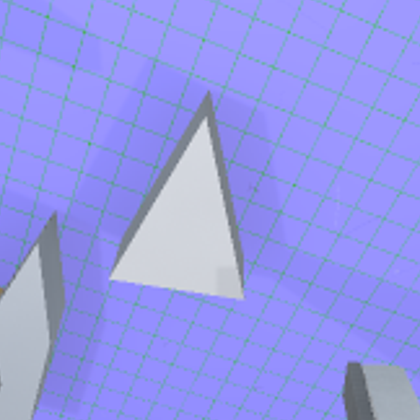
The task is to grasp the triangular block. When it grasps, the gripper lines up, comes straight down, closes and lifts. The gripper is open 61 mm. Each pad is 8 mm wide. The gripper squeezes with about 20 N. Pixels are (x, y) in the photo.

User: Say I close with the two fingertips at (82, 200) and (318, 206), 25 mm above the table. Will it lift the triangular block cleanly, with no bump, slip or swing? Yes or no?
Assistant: No
